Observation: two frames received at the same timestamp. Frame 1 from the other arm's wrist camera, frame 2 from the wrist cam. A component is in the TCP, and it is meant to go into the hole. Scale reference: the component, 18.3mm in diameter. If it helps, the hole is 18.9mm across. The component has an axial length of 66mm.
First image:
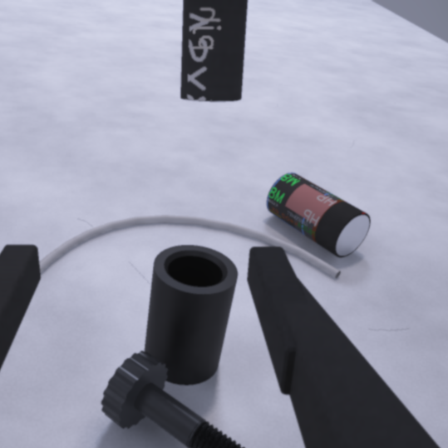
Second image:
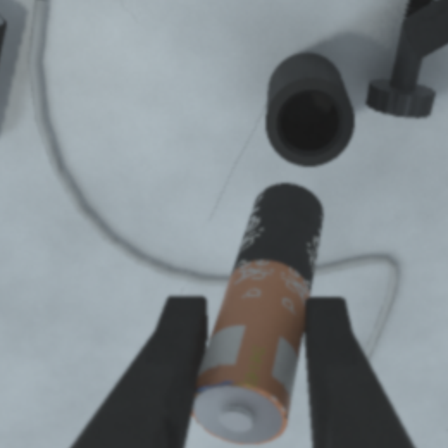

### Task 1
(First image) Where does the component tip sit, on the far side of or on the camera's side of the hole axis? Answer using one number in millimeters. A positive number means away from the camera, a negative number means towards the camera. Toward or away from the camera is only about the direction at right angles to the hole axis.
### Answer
9.8

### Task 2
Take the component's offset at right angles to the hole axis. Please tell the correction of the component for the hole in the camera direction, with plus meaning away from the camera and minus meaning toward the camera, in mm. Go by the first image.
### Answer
-9.8 mm

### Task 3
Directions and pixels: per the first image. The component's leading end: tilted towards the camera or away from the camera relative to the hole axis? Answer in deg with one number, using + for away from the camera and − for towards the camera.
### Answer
-13

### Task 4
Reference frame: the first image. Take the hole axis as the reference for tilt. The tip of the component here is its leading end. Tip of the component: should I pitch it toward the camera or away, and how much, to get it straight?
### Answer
Away, 13°

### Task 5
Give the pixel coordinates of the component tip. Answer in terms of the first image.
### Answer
(210,99)

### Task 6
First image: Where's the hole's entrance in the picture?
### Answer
(195,267)

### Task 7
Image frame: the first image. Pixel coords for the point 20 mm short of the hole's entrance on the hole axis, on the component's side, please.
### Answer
(204,216)

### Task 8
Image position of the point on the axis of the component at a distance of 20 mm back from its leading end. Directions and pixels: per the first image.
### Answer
(214,27)

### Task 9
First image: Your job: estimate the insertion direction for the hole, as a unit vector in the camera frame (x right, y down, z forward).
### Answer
[-0.09, 0.83, 0.54]

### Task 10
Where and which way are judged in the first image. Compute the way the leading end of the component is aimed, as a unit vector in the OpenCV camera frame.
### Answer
[-0.01, 0.94, 0.34]

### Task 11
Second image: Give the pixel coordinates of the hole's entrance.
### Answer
(310,124)

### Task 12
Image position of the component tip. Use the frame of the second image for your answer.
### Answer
(288,212)

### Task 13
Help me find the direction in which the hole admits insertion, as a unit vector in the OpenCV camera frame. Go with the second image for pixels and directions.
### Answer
[0.02, -0.52, 0.85]

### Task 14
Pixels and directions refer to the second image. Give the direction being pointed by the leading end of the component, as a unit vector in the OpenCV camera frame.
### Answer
[0.17, -0.67, 0.73]

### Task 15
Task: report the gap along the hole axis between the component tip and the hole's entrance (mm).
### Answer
54.3 mm

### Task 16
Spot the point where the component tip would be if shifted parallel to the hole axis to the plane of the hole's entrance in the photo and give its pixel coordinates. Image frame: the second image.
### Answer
(286,146)

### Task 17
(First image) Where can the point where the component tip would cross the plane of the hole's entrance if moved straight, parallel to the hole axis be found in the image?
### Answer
(188,250)
